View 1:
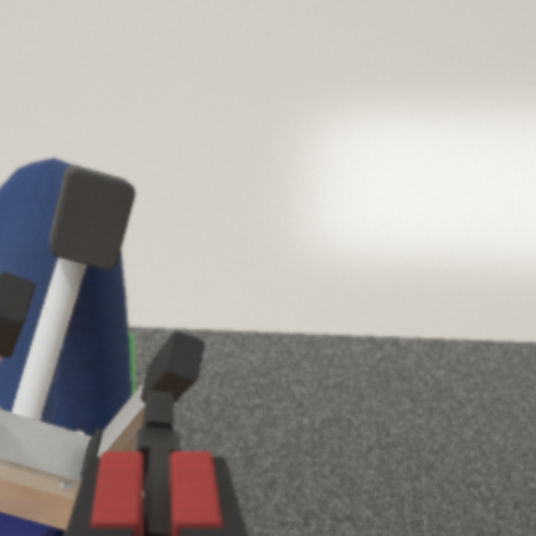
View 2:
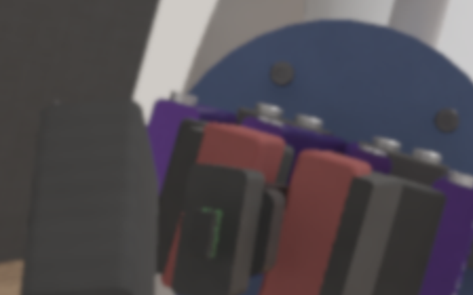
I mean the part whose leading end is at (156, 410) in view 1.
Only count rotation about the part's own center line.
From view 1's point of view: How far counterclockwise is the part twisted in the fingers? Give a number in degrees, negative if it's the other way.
-7
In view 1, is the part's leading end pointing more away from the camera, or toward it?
away
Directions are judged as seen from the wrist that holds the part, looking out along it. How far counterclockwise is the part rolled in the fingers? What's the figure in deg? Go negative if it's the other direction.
-7
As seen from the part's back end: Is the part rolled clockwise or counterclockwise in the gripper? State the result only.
clockwise
